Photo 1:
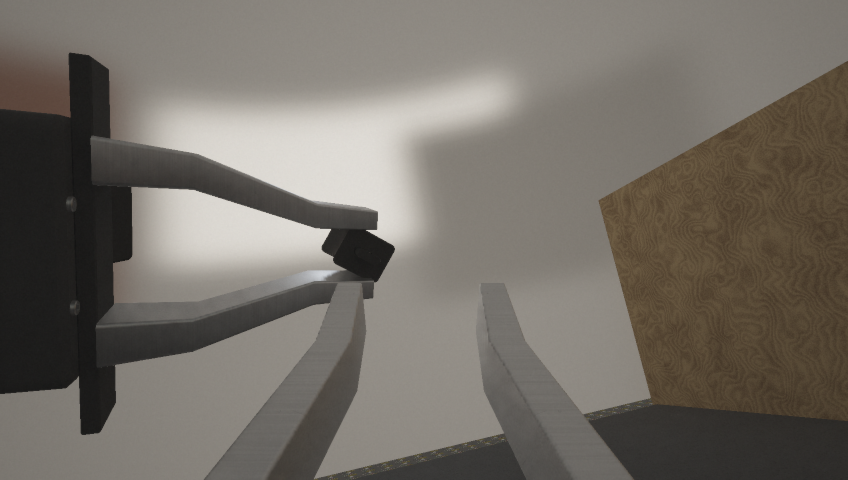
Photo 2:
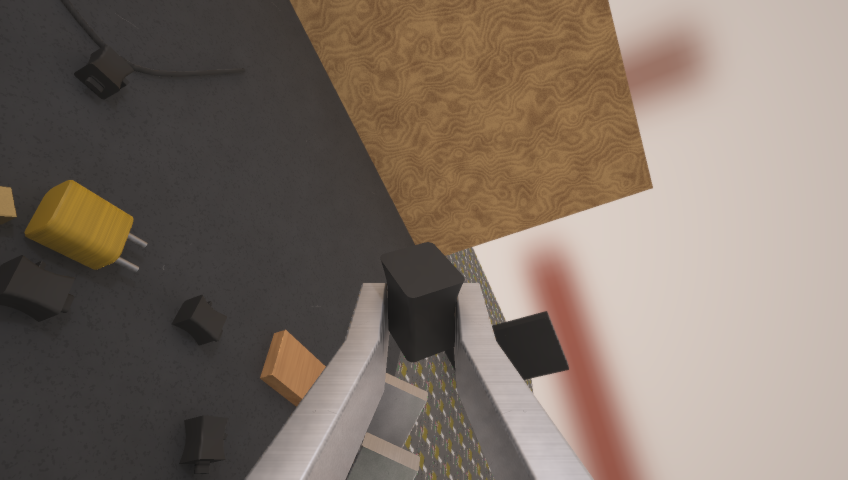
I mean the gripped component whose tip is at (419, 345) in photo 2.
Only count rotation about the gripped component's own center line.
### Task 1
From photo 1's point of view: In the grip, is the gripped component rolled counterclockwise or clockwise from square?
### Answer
Clockwise
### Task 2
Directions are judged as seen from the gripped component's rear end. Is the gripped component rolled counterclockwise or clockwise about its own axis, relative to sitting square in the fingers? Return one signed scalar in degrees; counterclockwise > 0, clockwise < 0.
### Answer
27
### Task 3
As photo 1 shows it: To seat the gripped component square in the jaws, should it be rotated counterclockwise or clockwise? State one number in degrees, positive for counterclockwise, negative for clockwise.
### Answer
27
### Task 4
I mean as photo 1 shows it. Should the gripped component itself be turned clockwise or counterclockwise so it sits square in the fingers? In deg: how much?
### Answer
27° counterclockwise
